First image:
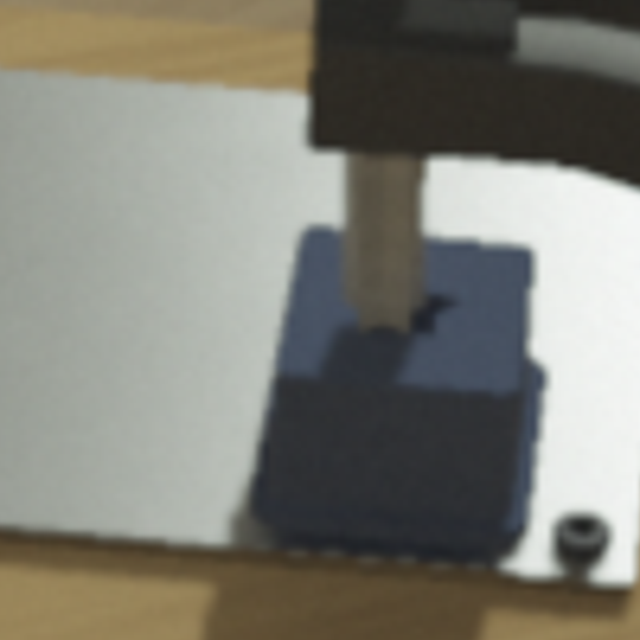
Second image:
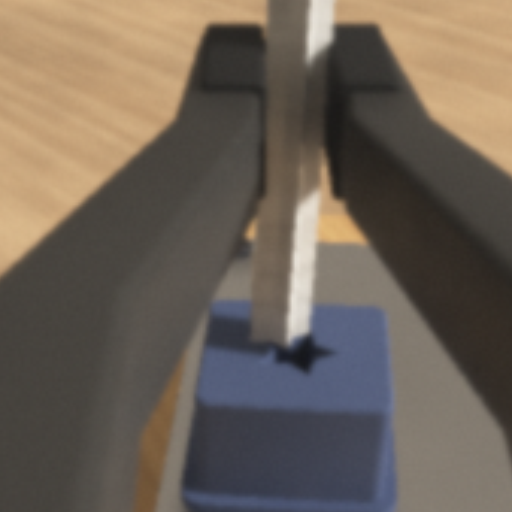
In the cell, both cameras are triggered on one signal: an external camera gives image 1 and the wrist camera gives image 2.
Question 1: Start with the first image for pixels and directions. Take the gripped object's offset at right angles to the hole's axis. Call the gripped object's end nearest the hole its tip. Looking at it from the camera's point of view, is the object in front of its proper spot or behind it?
front

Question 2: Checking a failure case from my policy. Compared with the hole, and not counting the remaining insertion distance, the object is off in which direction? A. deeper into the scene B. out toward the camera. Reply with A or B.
B

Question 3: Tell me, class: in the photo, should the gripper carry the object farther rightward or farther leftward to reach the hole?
It should carry it farther rightward.

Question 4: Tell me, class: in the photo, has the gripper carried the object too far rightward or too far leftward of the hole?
It has carried it too far leftward.
